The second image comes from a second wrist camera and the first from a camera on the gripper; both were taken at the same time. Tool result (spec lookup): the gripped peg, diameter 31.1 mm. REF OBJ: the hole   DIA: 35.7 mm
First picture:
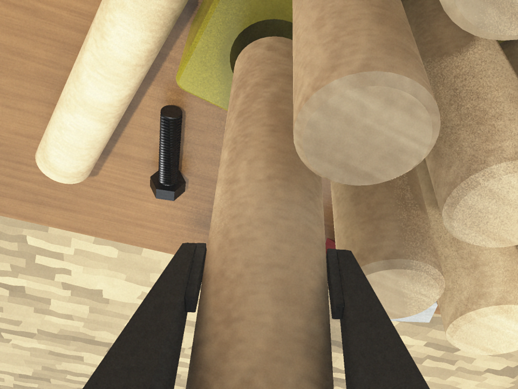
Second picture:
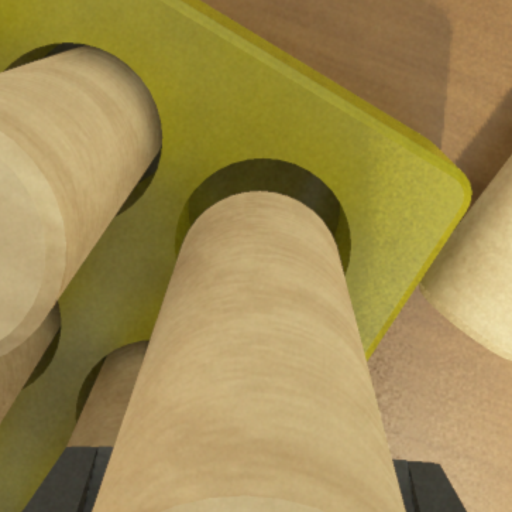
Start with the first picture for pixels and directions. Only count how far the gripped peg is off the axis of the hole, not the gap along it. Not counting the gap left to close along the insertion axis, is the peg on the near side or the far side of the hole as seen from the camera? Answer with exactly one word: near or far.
near
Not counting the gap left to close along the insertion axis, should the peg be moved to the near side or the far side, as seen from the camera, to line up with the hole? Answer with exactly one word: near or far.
far
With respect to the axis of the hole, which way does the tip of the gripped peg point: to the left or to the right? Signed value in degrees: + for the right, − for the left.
+0.2
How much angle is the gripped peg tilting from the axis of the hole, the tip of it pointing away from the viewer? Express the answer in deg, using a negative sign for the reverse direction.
-0.2
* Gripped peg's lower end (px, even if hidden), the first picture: (274, 71)
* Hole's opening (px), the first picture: (273, 61)
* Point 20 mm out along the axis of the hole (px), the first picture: (272, 89)
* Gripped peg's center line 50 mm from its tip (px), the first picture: (270, 158)
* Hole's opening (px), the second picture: (262, 246)
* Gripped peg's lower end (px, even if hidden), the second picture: (259, 269)
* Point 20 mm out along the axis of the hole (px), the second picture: (261, 271)
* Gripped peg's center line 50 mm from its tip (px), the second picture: (256, 351)
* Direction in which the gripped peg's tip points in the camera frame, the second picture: [0.03, -0.31, 0.95]
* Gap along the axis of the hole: 10.6 mm
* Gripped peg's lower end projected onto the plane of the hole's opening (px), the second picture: (259, 256)
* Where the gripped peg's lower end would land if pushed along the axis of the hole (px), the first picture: (275, 56)
